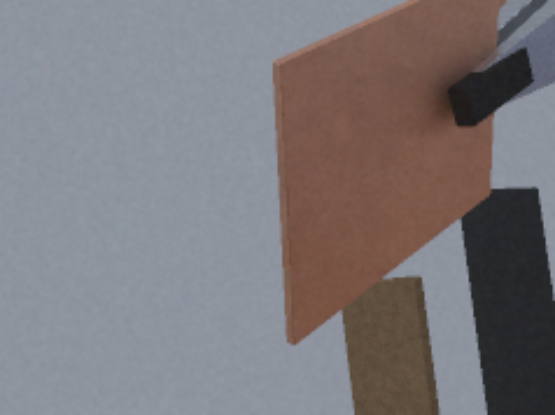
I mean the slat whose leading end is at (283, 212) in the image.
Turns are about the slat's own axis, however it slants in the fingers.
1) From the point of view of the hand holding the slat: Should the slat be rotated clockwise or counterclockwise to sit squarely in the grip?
clockwise
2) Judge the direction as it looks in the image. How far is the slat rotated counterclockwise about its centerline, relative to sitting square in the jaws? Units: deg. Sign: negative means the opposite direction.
-14
